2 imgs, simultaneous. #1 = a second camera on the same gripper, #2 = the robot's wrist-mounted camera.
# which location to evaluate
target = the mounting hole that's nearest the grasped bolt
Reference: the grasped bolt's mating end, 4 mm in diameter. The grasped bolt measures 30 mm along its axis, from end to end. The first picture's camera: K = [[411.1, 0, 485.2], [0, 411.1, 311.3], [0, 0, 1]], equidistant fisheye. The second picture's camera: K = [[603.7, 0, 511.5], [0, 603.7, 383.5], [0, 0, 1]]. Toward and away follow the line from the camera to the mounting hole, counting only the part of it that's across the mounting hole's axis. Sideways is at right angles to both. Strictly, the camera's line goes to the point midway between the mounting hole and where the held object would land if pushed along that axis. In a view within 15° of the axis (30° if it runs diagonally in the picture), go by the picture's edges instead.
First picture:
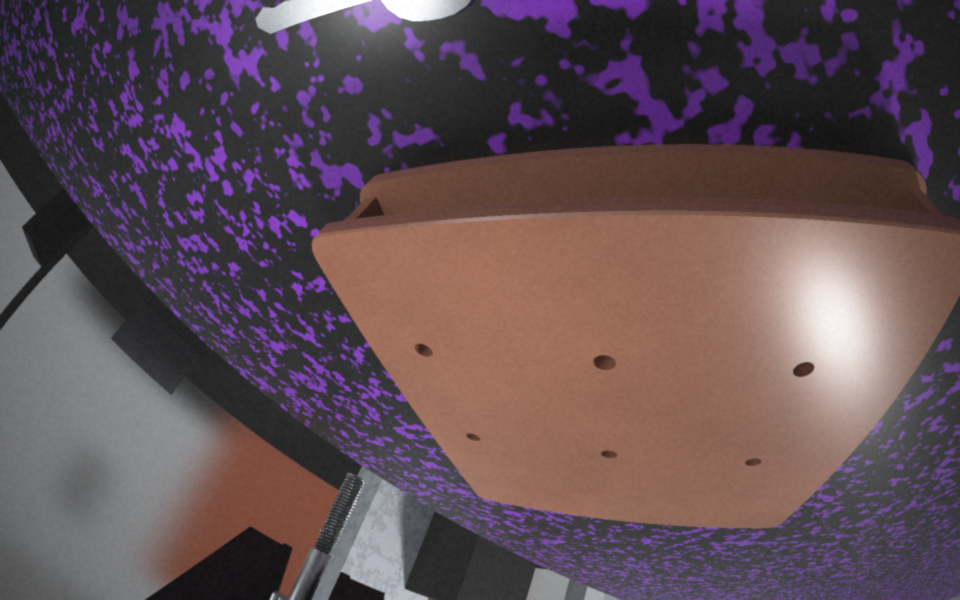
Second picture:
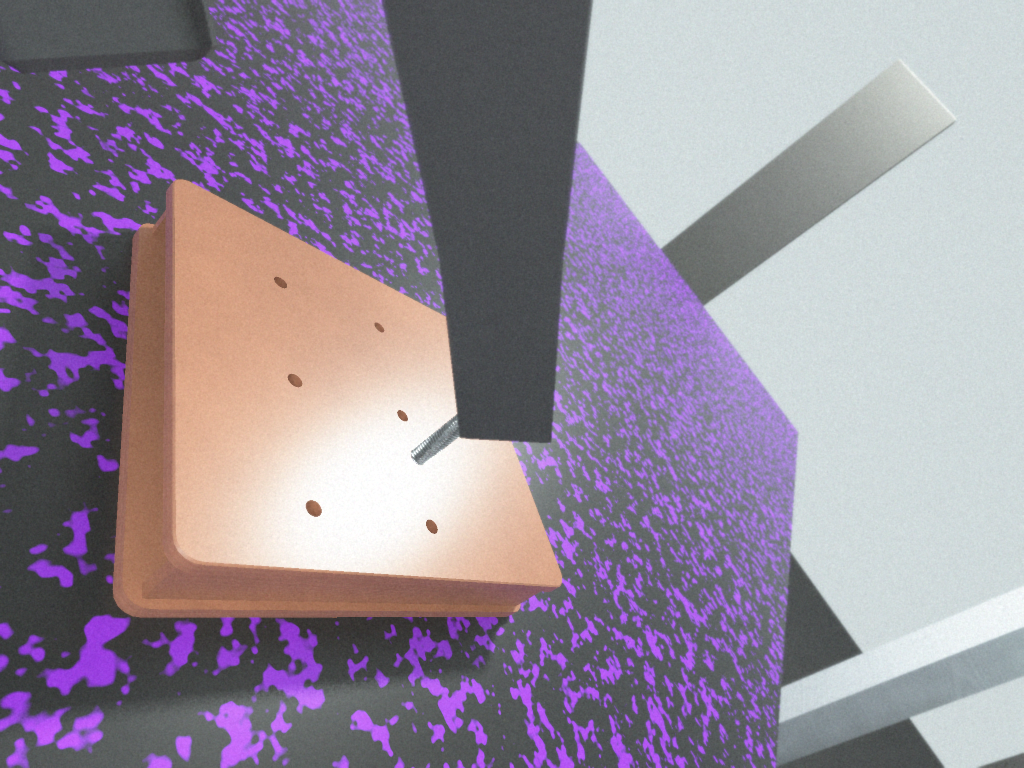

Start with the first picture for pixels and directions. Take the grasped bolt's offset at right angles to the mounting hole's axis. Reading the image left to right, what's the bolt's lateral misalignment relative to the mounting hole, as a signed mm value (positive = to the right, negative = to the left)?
-1 mm

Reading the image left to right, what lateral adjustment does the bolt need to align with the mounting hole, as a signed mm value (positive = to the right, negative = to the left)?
+1 mm

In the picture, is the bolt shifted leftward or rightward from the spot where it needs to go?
It's shifted leftward.

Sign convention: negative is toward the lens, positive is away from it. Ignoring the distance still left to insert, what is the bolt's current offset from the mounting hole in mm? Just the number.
5
